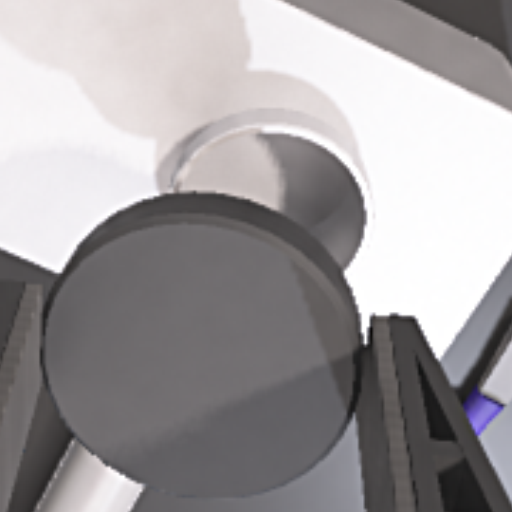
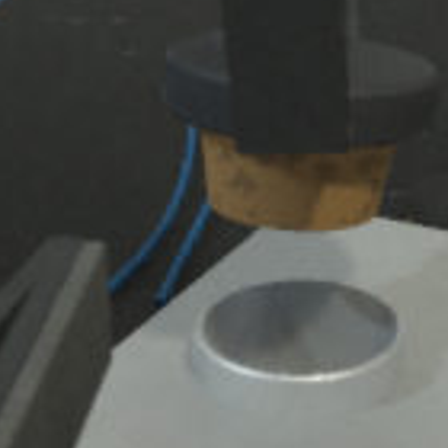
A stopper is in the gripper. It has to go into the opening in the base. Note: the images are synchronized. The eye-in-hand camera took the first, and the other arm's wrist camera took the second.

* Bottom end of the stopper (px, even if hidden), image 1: (221, 283)
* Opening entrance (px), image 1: (270, 220)
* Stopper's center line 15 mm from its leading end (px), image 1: (205, 335)
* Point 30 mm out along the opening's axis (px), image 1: (271, 325)
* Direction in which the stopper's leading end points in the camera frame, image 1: [0.15, -0.36, 0.92]
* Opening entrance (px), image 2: (301, 324)
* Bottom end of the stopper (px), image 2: (293, 204)
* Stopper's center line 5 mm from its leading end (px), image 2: (295, 173)
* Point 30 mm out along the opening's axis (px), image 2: (305, 141)
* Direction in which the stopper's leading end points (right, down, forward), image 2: [-0.10, 0.97, 0.23]
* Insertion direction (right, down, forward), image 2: [-0.06, 0.94, 0.34]
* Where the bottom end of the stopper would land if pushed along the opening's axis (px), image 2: (291, 302)
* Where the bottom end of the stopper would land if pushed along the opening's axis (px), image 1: (224, 228)

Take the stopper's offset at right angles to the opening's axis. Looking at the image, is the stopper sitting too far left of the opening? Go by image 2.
Yes

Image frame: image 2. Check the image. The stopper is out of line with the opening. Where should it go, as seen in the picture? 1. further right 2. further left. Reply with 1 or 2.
1

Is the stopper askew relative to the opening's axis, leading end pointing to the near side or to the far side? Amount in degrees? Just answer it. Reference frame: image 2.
Near side, 6 degrees

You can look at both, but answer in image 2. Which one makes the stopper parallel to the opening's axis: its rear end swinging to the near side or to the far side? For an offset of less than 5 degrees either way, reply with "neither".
Near side

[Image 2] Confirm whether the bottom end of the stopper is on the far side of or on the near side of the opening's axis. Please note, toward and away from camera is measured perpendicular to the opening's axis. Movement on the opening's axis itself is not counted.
Far side

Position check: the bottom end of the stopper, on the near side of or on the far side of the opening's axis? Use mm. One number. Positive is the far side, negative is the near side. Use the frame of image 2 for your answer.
+7.0
